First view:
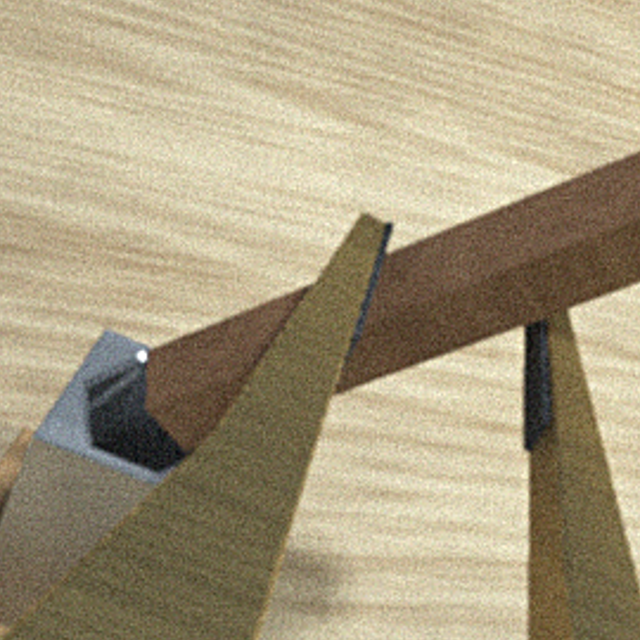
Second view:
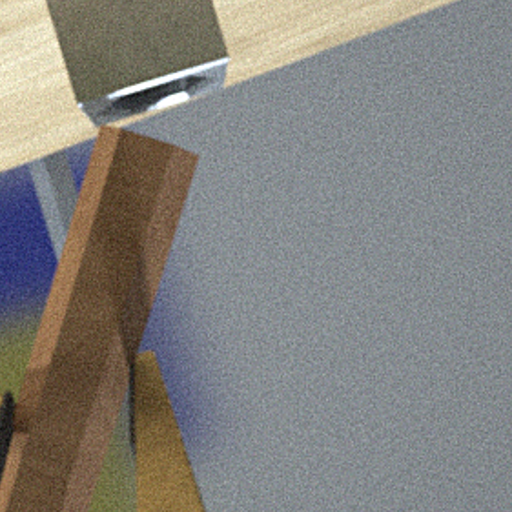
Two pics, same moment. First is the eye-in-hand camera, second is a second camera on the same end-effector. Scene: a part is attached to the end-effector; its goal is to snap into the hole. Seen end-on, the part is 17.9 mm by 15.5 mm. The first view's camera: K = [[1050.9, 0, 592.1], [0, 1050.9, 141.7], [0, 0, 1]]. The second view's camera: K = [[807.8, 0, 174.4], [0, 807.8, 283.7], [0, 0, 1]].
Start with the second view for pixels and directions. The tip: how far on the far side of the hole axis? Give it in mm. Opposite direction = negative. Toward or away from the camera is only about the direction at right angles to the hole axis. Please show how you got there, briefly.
The second view: tip at (150, 140), hole at (156, 97)
The first view: tip at (186, 391), hole at (152, 410)
Let g be the gap along the axis, d the offset away from the second view's camera, and s the offset to the right in the second view
s ≈ -3.2 mm
In the second view it looks 6.5 mm out along the axis: 0.98 g + 0.19 d = 6.5
In the first view it looks 4.0 mm out along the axis: 0.6 g + 0.8 d + 0.06 s = 4.0
Solving: g = 6.6 mm, d = 0.3 mm
Final answer: 0.3
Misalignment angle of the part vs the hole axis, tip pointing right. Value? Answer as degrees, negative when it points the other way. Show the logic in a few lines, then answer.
Tip at (150, 140)
50 mm back along its center line: (66, 411)
If it were straight, that would be at (233, 417)
The difference has a component of 159.9 px left
At about 5.67 px/mm, that's 159.9 / 5.67 = 28.2 mm
Its back end leans asin(28.2 / 50) = 34° that way, so its tip points right
Final answer: 34
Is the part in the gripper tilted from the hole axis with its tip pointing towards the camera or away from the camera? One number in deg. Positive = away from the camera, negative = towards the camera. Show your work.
If it were straight, the part would be seen about 82° from end-on
It's seen about 87° from end-on
Its back end leans 87 - 82 = 5° away from the camera, so its tip points towards the camera
Final answer: -5
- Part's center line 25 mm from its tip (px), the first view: (326, 337)
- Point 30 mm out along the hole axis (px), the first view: (211, 281)
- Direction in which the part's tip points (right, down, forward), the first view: [-0.89, 0.37, 0.26]
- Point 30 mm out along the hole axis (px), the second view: (207, 265)
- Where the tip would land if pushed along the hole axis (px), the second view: (138, 102)
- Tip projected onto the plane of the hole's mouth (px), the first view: (173, 417)
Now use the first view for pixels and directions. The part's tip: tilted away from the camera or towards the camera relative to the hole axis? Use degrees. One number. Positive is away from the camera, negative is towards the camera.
-2
